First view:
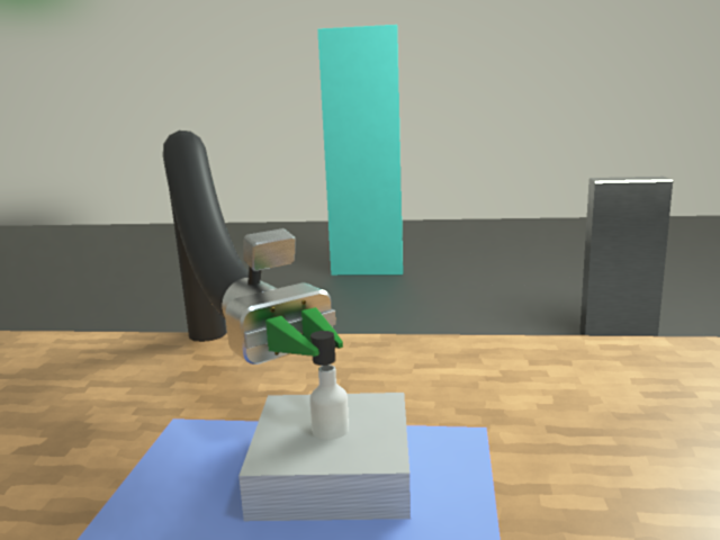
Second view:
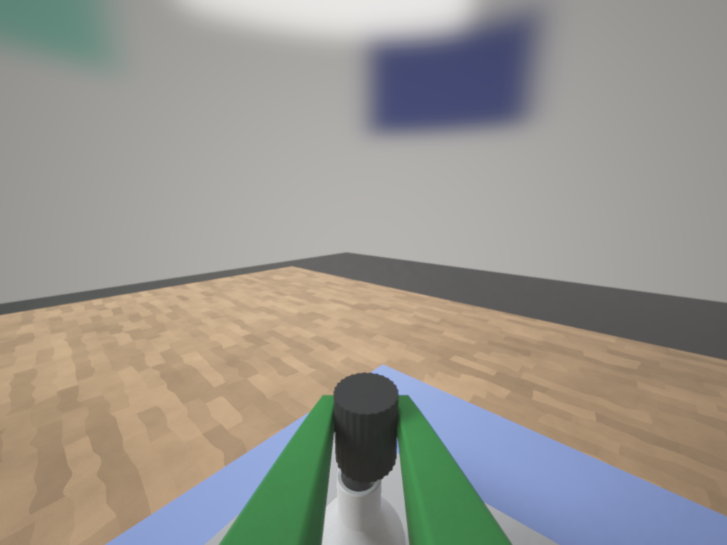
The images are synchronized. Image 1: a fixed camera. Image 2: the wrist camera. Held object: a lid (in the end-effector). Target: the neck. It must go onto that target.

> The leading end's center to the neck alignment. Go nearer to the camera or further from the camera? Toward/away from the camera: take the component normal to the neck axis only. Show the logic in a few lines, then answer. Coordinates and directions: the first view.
The first view: leading end at (324, 360), neck at (326, 368)
The second view: leading end at (366, 453), neck at (359, 473)
Let g be the gap along the axis, d the offset away from the first view's camera, and s the offset to the right in the first view
s ≈ -1.9 mm
In the first view it looks 6.7 mm out along the axis: 0.91 g + 0.42 d = 6.7
In the second view it looks 5.7 mm out along the axis: 0.67 g - 0.64 d + 0.38 s = 5.7
Solving: g = 8.1 mm, d = -1.6 mm
Answer: Further
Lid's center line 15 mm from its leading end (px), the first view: (323, 345)
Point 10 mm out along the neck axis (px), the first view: (326, 358)
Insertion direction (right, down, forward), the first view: [0.04, 0.96, 0.28]
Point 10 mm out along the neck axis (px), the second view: (359, 450)
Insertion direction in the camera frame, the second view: [0.00, 0.97, 0.22]
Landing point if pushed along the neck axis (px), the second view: (365, 472)
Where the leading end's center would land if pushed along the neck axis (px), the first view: (324, 369)
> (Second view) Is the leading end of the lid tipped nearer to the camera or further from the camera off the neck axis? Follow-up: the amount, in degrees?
Further, 1 degree
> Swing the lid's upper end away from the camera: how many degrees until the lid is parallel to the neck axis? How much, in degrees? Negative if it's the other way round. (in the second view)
1
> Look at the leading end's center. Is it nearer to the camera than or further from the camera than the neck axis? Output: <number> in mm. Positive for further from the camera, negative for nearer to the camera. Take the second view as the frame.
0.4
